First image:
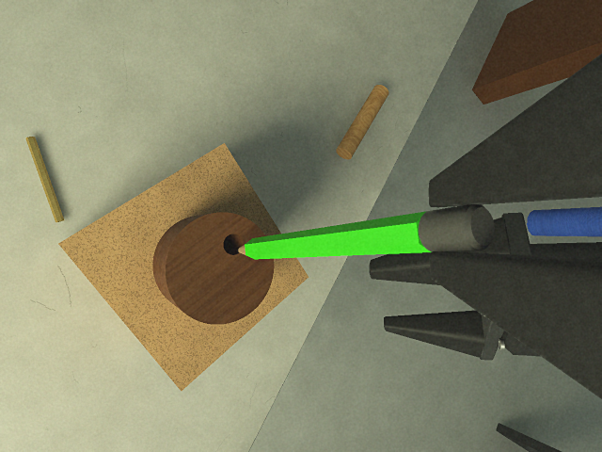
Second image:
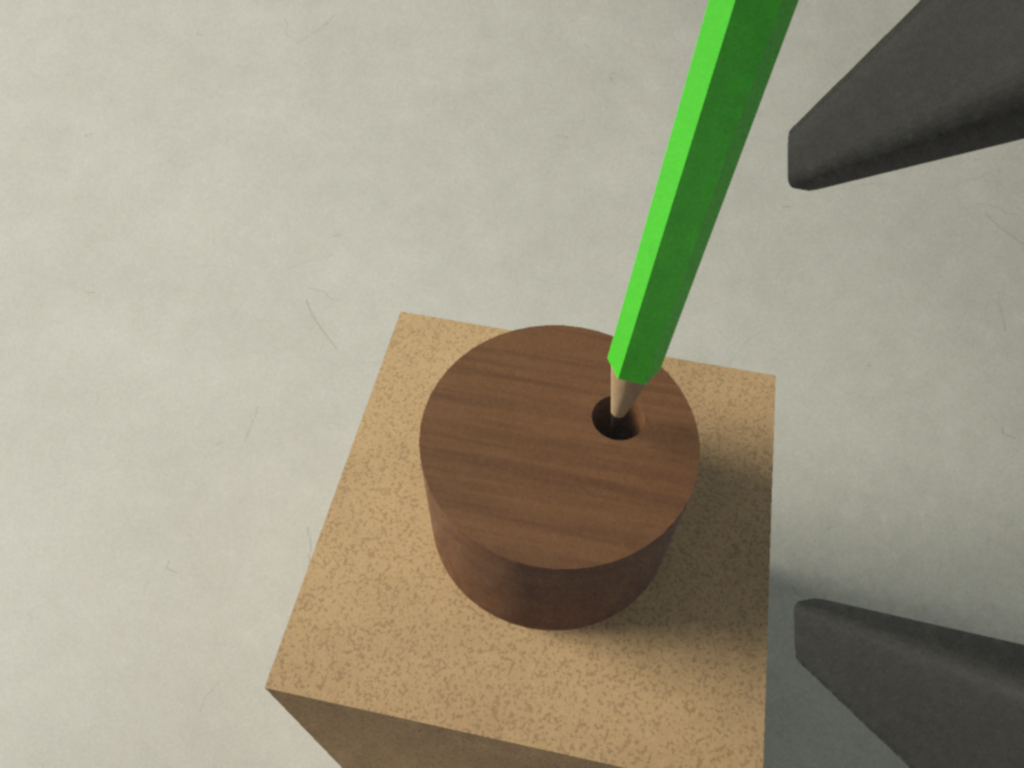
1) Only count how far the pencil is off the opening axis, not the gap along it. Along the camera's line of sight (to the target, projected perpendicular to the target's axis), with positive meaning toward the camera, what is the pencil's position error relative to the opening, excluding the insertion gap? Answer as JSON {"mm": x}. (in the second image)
{"mm": 3.5}

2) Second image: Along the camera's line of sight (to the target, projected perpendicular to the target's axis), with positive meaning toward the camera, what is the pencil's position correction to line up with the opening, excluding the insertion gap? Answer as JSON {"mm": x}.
{"mm": -3.5}

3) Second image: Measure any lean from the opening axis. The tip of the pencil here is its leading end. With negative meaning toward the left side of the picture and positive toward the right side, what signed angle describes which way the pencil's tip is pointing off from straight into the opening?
-3°

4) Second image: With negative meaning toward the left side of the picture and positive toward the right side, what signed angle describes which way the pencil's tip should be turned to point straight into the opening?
+3°

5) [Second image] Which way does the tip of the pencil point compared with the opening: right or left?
Left

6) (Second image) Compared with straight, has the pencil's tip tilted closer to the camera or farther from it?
Closer to the camera.

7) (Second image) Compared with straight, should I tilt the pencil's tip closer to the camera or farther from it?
Farther from the camera.
